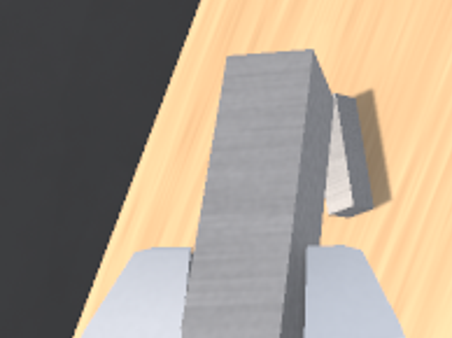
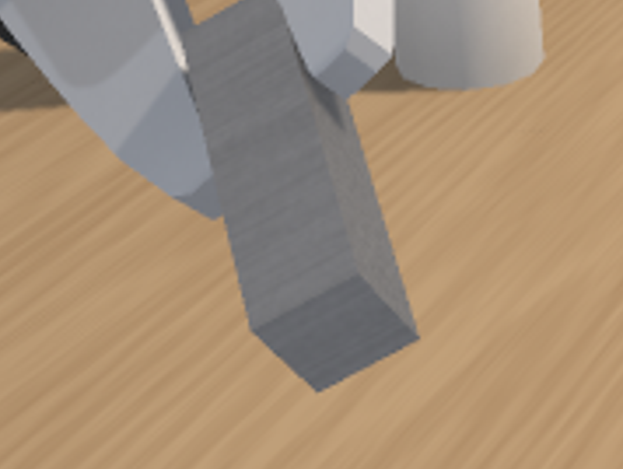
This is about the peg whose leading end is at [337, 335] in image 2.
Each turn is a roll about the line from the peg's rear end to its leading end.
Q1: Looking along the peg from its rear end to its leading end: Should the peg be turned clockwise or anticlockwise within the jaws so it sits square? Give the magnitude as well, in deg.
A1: 13° clockwise
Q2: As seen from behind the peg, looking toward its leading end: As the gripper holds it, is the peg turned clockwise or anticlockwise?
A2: anticlockwise
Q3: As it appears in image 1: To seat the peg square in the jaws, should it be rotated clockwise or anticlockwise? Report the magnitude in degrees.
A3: 13° clockwise
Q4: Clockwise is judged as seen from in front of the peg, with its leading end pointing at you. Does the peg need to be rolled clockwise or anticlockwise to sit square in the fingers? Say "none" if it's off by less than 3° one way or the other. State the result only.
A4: anticlockwise
